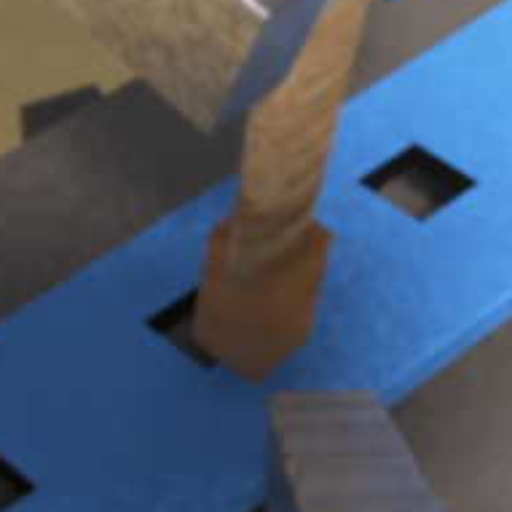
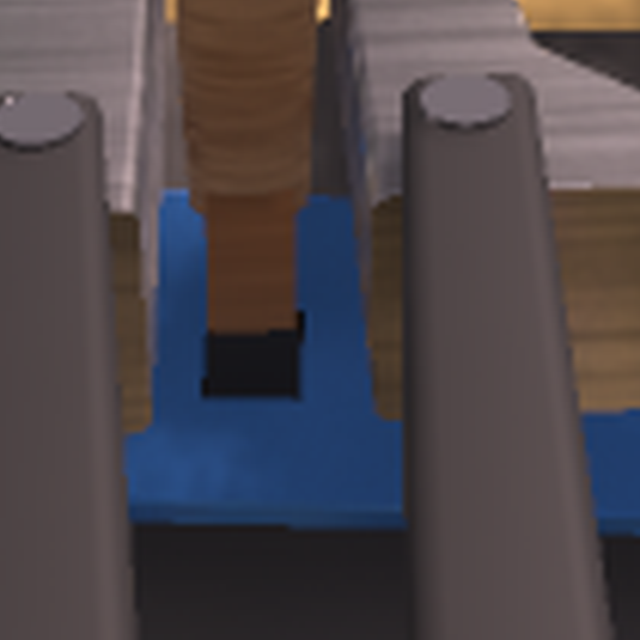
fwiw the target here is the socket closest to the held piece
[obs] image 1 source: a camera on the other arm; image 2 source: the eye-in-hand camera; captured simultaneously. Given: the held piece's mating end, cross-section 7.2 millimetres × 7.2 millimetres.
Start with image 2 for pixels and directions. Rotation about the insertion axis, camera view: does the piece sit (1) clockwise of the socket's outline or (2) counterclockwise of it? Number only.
2

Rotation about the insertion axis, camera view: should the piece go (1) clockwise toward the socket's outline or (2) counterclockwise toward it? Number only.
1

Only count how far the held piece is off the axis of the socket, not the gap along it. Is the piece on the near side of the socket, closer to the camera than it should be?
No

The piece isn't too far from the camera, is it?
Yes, it is.

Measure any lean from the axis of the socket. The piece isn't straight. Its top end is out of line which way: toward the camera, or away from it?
away

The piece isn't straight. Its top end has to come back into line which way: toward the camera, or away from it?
toward
